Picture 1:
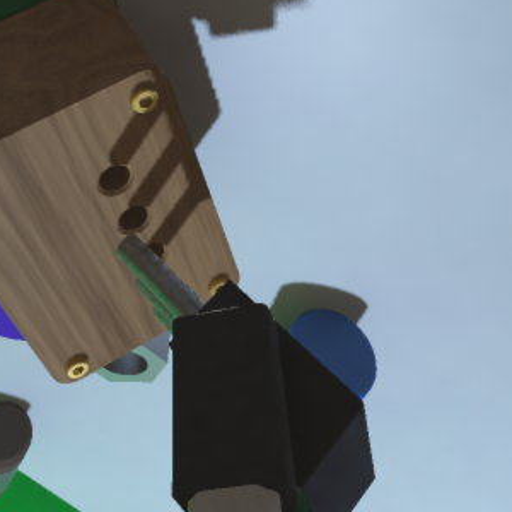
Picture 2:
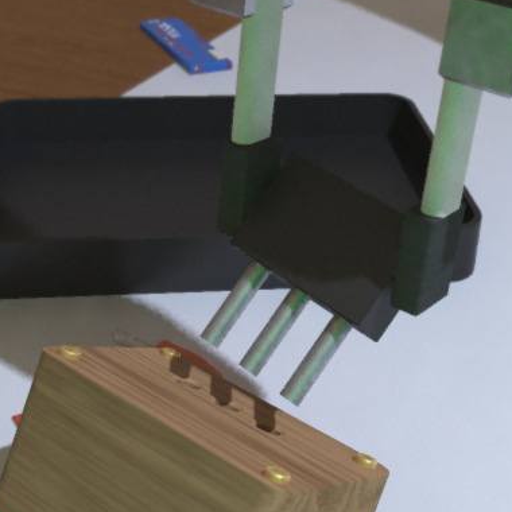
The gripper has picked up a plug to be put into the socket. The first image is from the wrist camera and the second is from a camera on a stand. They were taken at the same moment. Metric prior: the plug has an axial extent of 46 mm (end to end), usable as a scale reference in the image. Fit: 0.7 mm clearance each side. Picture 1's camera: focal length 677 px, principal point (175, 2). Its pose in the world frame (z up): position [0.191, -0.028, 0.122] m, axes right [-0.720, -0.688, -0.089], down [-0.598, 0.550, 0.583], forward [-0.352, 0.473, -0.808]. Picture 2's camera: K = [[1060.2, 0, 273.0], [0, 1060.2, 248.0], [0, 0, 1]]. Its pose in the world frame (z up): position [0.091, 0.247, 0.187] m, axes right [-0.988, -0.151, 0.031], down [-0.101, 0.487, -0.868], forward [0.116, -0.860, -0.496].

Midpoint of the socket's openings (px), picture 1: (134, 220)
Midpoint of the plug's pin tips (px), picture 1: (144, 276)
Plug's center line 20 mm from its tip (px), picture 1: (219, 353)
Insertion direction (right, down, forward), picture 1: [-0.38, -0.44, 0.82]
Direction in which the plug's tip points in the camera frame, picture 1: [-0.66, -0.38, 0.65]
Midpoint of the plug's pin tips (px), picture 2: (247, 370)
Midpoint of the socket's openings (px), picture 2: (227, 404)
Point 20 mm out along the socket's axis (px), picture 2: (256, 320)
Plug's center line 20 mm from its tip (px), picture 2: (300, 294)
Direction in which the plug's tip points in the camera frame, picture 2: [-0.57, 0.82, -0.07]
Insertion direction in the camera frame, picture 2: [-0.33, 0.94, 0.12]
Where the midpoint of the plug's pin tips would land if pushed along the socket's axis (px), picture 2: (232, 412)
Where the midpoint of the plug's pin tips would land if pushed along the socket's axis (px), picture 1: (128, 238)
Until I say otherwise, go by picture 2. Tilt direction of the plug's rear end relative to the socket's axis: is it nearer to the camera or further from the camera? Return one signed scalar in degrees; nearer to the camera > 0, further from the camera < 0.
-11
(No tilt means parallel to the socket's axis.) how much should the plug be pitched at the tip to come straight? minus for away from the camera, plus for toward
-11°
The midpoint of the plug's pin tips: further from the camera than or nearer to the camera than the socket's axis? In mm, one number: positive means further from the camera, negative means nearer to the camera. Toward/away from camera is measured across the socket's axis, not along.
-4.3
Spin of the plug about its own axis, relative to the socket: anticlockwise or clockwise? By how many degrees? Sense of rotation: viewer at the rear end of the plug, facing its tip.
Anticlockwise, 3 degrees
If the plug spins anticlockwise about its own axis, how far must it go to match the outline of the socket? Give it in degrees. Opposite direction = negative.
-3
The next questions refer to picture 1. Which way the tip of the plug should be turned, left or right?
It should be turned to the right.
